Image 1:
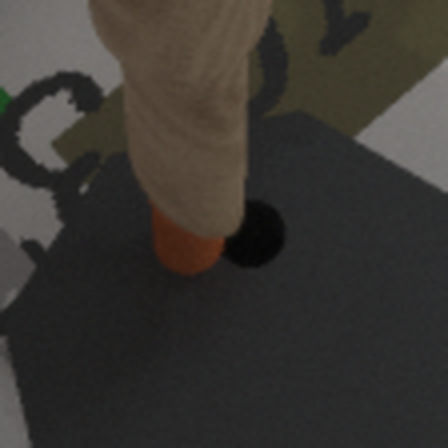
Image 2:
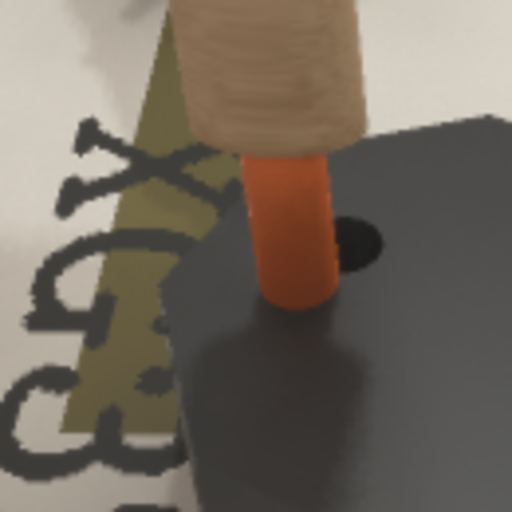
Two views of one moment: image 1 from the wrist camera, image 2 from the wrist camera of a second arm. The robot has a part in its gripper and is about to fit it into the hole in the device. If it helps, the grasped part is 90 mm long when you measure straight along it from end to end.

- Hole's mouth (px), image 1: (250, 233)
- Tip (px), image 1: (188, 242)
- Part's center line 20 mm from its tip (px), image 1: (185, 160)
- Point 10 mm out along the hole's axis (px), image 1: (248, 202)
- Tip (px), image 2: (300, 283)
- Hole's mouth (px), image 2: (342, 244)
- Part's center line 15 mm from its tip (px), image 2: (281, 144)
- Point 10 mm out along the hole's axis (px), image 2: (337, 160)
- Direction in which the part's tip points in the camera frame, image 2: [0.04, 0.78, 0.62]
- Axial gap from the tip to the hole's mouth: 0.4 mm
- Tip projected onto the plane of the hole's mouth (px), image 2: (300, 287)
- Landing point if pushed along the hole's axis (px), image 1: (188, 244)

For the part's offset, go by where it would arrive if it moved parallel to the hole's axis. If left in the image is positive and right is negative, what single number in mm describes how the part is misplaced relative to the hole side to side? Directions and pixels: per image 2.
+4.0 mm

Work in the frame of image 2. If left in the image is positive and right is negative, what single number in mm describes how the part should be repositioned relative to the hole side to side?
-4.0 mm

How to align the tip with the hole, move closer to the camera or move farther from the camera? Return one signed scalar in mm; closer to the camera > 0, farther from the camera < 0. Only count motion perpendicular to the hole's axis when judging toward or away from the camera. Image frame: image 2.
-4.9

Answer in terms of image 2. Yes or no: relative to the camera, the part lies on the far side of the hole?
No

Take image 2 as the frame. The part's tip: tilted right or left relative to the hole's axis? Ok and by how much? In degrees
2 degrees right

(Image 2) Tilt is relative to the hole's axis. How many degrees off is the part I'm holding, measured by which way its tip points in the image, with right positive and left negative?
2°

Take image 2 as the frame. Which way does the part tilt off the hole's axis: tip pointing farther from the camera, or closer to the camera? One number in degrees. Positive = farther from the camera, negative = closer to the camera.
-5

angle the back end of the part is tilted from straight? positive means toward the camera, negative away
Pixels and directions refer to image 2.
-5°

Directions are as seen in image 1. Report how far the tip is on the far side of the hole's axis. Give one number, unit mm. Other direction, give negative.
-0.5

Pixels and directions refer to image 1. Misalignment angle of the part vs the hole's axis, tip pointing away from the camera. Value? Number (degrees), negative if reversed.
-5
